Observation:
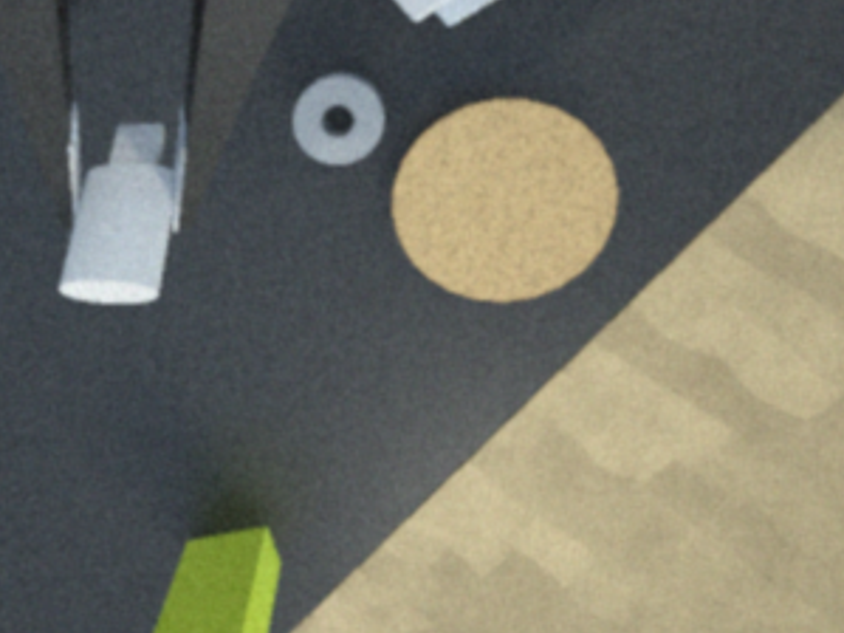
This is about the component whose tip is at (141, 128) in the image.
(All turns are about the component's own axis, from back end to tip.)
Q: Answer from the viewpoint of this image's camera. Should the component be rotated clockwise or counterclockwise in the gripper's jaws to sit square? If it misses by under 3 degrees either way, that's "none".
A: Clockwise
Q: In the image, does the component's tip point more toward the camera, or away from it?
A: Away
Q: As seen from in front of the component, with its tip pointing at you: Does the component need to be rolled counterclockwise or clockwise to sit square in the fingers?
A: Counterclockwise
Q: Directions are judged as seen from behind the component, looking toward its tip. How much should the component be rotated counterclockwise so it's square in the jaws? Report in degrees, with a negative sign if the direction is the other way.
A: -16
